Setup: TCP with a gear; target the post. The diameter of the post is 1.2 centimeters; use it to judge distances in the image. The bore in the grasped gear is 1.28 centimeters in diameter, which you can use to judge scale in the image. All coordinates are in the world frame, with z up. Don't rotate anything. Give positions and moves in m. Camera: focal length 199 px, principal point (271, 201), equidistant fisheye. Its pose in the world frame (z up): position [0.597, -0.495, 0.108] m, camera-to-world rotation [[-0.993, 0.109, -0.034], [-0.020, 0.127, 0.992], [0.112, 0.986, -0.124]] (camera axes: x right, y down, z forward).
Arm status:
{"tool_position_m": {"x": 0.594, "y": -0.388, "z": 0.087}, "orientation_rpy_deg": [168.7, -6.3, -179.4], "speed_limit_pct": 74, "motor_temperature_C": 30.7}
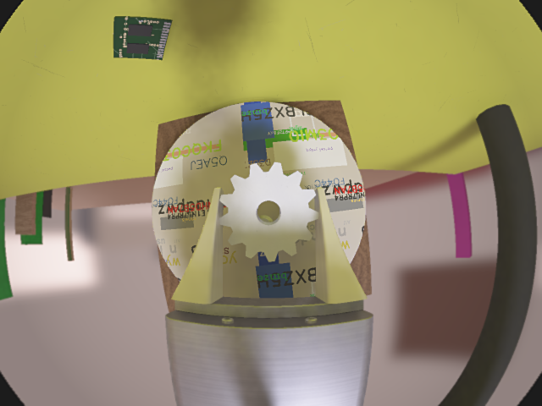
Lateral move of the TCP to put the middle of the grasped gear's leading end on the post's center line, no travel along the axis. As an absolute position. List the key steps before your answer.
Now at {"x": 0.594, "y": -0.388, "z": 0.087}
Move by {"x": 0.004, "y": 0.000, "z": 0.007}
x: 0.594 + 0.004 = 0.598
y: -0.388 + 0.000 = -0.388
z: 0.087 + 0.007 = 0.094
Answer: {"x": 0.598, "y": -0.388, "z": 0.094}
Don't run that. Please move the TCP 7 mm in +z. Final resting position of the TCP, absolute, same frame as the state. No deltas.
{"x": 0.594, "y": -0.388, "z": 0.094}
